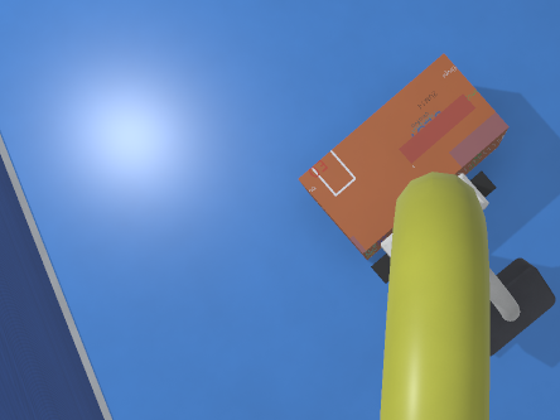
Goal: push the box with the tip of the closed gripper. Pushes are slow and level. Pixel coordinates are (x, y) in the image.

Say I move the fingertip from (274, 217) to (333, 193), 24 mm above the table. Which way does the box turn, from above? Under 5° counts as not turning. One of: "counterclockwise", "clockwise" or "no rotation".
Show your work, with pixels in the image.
In the image, it goes mostly right.
The center of mass is at (403, 162).
The push's line passes through the center of mass.
Pushing right, through the center of mass, slides it with almost no turn.
Answer: no rotation
